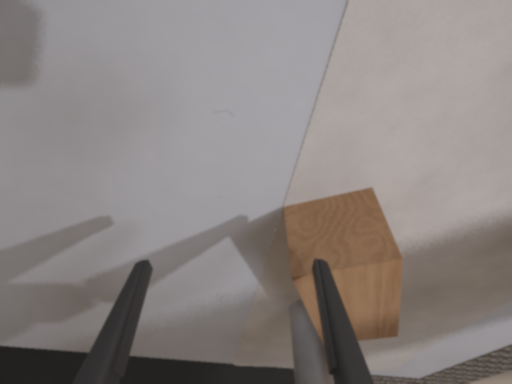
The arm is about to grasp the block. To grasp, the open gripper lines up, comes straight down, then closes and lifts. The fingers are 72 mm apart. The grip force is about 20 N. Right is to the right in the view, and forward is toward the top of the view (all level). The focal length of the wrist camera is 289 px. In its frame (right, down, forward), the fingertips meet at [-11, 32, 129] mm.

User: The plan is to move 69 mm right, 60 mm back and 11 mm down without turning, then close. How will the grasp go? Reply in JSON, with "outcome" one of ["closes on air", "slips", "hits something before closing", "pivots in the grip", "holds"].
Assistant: {"outcome": "holds"}
